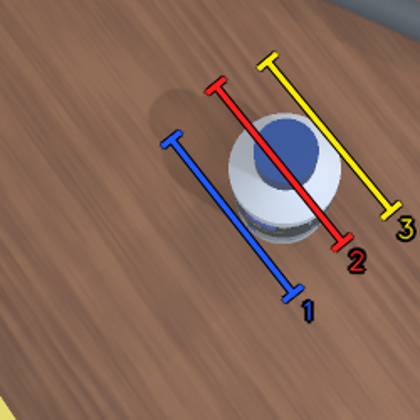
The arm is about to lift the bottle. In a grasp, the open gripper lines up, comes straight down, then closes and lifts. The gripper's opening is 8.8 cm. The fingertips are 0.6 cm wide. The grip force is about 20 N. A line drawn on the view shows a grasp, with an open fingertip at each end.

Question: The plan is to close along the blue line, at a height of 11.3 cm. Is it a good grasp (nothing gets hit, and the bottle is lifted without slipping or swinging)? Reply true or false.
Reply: false
